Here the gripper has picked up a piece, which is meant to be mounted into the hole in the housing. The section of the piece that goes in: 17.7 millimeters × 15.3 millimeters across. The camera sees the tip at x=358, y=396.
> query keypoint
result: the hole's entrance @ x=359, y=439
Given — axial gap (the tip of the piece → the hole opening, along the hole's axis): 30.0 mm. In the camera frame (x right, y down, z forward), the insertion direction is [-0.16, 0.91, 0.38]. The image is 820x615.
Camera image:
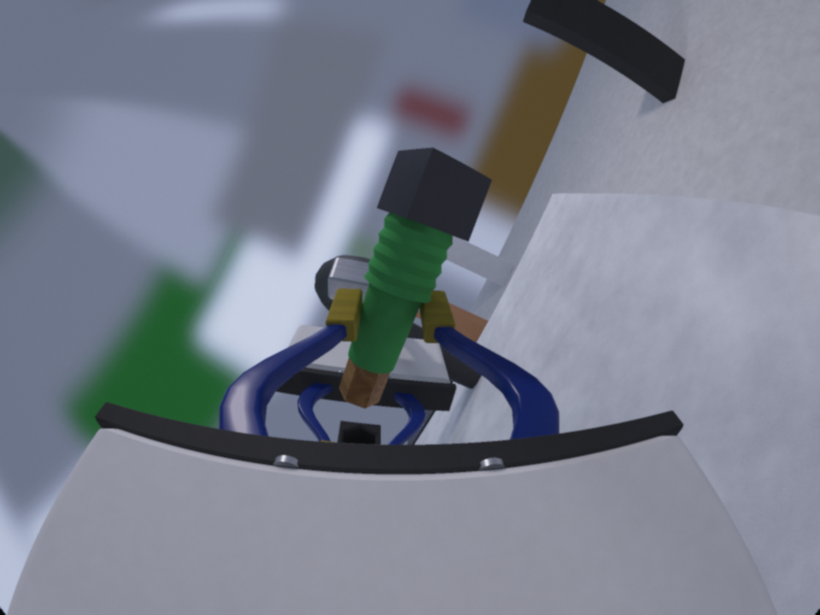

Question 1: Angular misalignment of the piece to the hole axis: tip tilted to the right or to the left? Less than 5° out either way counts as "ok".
Left

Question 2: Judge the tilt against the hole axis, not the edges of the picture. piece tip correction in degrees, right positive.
11

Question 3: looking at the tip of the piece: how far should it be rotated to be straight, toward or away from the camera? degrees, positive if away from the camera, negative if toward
+7°

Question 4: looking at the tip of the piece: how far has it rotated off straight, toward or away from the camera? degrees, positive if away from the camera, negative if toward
-7°

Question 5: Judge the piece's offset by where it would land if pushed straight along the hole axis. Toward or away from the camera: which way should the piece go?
Away from the camera

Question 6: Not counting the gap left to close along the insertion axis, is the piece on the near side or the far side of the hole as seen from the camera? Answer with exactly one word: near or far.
near

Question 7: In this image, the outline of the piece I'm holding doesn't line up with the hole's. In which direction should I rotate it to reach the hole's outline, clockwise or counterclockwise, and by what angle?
Clockwise, 22°.
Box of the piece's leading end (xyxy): [340, 385, 376, 408]
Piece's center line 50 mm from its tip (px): x=398, y=285
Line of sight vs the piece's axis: 57°
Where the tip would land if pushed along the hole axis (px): x=354, y=442
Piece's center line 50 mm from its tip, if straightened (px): x=371, y=284
